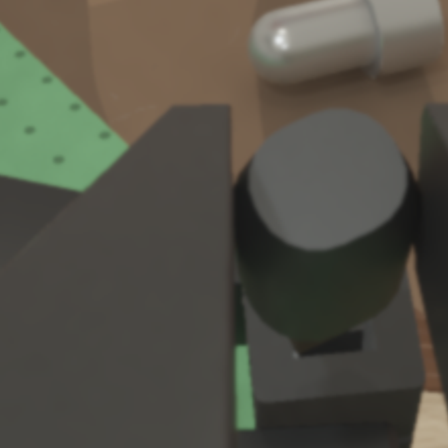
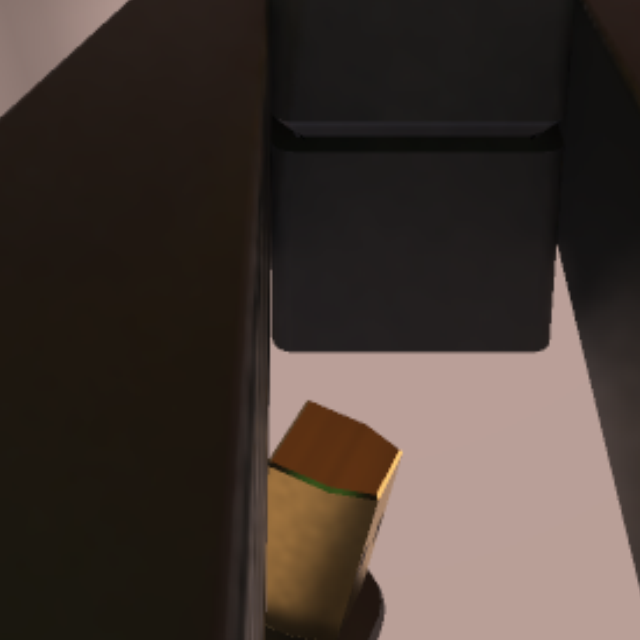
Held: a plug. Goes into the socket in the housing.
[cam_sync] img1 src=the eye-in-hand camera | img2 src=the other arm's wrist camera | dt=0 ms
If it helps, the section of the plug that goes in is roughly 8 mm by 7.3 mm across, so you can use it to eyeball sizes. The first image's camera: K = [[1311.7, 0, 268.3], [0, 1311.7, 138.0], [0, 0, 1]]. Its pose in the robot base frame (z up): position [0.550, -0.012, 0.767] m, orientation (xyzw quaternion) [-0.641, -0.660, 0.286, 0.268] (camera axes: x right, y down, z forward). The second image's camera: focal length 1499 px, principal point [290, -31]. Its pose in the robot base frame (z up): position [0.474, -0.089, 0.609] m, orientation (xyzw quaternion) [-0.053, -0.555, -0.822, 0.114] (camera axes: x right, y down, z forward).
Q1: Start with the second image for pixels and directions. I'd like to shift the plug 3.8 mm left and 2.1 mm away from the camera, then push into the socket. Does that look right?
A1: Not yet. That move goes the wrong way. Tilt the plug's back end 13° right and 2° away from the camera, pivoting on its leading end. Turn it 20° clockwise, as seen from its back end. Shift the plug 3.8 mm right and 2.1 mm away from the camera. Then guide it straight in.
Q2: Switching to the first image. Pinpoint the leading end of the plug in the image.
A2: [318, 300]
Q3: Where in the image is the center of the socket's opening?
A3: [330, 319]
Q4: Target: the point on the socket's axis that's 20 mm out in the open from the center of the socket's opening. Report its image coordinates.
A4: [335, 218]
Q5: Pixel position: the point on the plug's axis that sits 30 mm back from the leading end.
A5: [326, 196]
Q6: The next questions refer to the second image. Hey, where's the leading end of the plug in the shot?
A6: [339, 450]
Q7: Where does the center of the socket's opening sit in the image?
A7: [402, 272]
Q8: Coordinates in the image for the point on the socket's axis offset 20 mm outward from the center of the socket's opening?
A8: [394, 526]
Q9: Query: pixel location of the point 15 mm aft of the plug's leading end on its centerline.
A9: [287, 629]
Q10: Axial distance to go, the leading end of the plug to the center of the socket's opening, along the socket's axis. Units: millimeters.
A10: 12.2 mm
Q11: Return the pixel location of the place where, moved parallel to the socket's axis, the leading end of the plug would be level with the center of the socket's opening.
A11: [341, 288]
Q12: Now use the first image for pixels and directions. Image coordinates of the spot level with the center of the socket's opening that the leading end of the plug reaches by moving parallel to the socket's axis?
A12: [317, 356]
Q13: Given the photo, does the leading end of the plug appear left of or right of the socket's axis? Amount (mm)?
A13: Left, 1.2 mm
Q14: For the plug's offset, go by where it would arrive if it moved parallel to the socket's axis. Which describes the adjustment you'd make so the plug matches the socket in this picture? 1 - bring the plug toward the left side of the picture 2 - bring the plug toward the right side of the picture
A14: 2
